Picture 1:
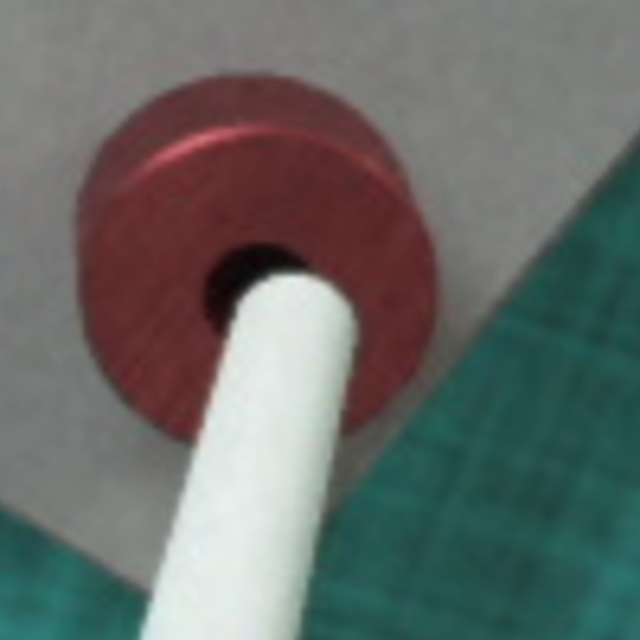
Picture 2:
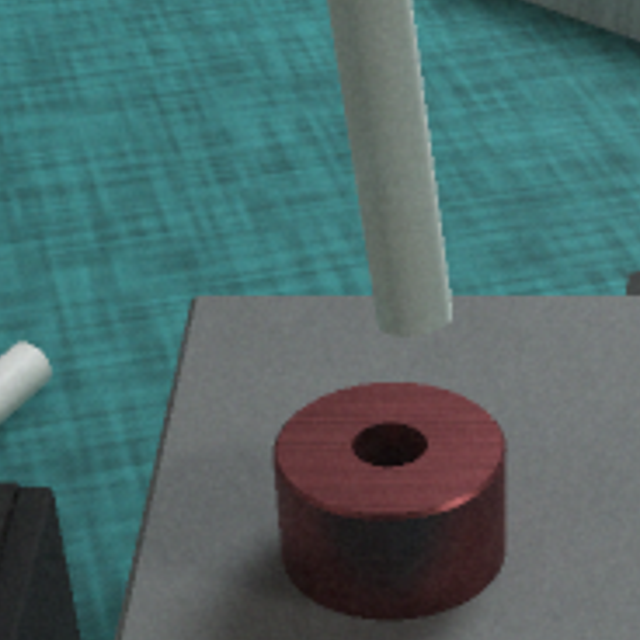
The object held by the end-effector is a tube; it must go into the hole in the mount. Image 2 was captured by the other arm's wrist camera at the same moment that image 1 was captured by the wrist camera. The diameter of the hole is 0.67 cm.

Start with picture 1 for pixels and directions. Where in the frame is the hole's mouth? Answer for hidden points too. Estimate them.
(260, 296)
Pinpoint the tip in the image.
(294, 330)
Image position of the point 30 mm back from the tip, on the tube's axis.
(236, 568)
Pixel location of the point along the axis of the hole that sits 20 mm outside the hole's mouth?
(289, 426)
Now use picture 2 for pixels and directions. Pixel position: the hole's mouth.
(389, 444)
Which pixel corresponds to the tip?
(415, 320)
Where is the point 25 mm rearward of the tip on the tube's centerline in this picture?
(372, 20)
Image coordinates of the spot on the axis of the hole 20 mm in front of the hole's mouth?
(381, 242)
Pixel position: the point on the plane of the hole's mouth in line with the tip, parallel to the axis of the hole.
(418, 440)
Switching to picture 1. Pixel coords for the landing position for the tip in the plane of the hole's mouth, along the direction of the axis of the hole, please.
(276, 256)
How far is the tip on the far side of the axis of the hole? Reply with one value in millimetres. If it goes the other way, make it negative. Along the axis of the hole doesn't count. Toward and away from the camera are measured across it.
-2.2
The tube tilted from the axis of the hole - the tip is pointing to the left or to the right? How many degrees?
Right, 10°
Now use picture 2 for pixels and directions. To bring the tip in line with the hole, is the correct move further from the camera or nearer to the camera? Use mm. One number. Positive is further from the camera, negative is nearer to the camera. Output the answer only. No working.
-0.6
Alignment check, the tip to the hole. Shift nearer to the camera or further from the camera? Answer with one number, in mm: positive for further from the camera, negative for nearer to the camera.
-0.6
